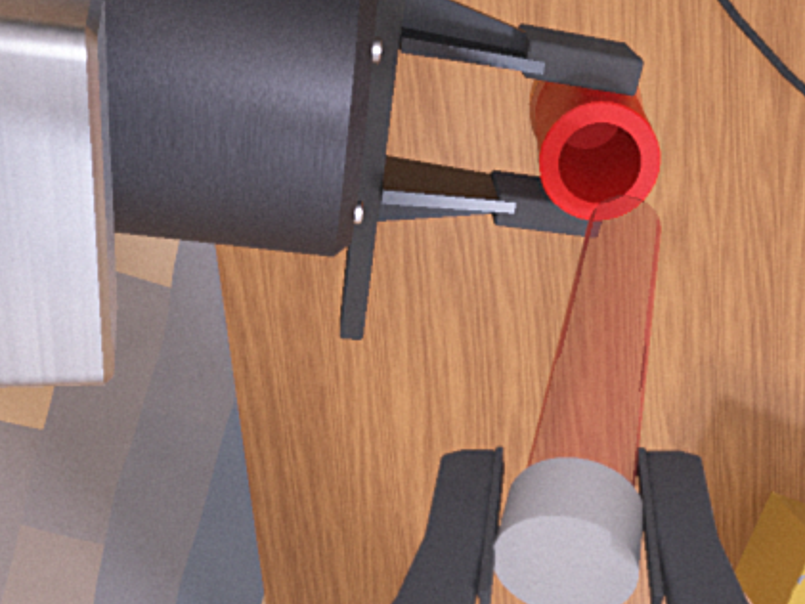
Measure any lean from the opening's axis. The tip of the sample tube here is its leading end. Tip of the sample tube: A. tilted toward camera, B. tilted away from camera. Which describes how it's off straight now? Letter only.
A
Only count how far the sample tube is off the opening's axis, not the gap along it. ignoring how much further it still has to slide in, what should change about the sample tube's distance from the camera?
make it closer
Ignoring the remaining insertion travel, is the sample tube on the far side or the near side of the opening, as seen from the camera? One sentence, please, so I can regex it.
It is on the far side.
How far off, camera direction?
10.8 mm too far from the camera.
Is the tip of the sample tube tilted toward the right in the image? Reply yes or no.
yes
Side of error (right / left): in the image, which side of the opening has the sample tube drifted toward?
Right
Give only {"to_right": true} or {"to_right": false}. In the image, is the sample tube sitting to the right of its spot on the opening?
{"to_right": true}
